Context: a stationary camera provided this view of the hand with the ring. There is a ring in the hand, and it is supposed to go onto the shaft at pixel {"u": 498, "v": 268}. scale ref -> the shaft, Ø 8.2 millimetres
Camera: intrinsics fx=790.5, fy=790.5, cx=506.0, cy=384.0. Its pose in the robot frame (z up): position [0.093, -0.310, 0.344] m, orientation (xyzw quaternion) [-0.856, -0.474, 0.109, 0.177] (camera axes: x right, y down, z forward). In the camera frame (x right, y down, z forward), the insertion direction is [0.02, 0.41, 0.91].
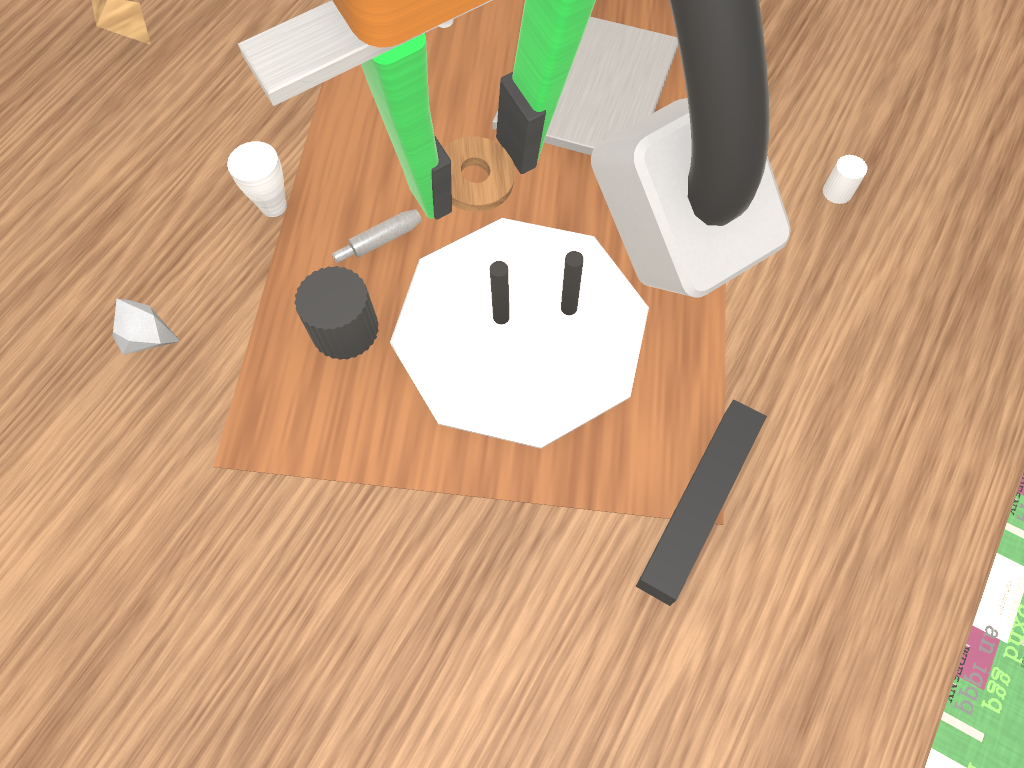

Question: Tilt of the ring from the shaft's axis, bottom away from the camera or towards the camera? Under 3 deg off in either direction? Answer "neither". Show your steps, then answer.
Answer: If it were straight, the ring would be seen about 39° from end-on
It's seen about 34° from end-on
Its top leans 39 - 34 = 5° towards the camera, so its bottom points away from the camera
Answer: Away

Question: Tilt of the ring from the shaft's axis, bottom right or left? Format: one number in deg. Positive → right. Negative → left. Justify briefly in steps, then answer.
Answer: Bottom at [474, 177]
10 mm back along its center line: [476, 163]
If it were straight, that would be at [473, 161]
The difference has a component of 3.2 px right
At about 2.61 px/mm, that's 3.2 / 2.61 = 1.2 mm
Its top leans asin(1.2 / 10) = 7° that way, so its bottom points left
Answer: -7

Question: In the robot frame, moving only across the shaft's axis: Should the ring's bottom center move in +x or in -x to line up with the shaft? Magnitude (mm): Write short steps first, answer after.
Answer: Move right ≈ 7.5 mm, along [0.47, 0.88, 0.00]
Move away from the camera ≈ -14.5 mm, along [-0.88, 0.47, 0.00]
x: 7.5 × 0.47 + -14.5 × -0.88 = 16.3 mm
Answer: 16.3 mm +x

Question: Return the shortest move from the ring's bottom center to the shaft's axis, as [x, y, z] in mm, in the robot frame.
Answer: [16.4, -0.2, 0.0]

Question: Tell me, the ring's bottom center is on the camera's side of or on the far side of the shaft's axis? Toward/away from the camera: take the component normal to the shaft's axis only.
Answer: Far side

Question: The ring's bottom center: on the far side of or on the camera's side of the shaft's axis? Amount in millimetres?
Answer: 14.5 mm to the far side

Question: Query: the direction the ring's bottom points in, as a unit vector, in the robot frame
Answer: [-0.14, -0.07, -0.99]

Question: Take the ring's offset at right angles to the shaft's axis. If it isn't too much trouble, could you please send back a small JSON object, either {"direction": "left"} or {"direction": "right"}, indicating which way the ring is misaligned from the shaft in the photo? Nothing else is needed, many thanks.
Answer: {"direction": "left"}

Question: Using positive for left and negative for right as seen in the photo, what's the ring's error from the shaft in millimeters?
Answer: +7.5 mm

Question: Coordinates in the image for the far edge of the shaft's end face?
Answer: [498, 260]

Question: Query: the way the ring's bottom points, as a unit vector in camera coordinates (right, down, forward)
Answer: [-0.11, 0.32, 0.94]

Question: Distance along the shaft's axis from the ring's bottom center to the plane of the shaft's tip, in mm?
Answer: 44.4 mm

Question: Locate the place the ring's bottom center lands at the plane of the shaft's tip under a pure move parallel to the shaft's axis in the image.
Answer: [480, 242]
